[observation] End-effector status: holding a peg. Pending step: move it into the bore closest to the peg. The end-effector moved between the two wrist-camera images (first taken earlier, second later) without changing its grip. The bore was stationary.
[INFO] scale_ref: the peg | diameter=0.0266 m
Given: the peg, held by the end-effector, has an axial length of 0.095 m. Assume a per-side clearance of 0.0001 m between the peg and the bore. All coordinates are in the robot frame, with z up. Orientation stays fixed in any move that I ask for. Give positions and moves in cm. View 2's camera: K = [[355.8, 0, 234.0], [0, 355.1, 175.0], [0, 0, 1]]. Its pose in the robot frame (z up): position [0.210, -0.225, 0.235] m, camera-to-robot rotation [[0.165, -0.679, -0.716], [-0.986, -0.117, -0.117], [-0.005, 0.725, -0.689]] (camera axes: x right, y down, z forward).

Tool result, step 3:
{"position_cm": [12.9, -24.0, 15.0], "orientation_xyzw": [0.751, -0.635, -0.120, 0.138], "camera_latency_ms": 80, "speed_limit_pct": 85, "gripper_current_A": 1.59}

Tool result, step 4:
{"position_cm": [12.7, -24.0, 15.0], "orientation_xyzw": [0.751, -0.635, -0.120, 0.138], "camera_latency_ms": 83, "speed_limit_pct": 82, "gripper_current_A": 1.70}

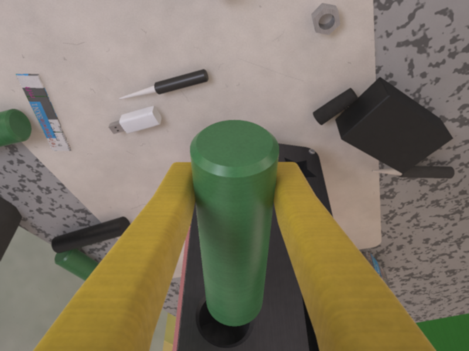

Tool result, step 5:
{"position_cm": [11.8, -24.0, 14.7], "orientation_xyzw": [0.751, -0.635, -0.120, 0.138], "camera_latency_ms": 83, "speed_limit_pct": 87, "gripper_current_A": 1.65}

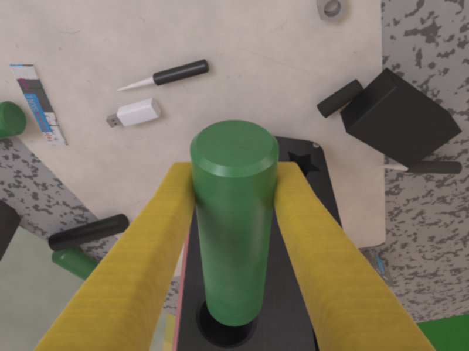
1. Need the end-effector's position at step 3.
[12.9, -24.0, 15.0]
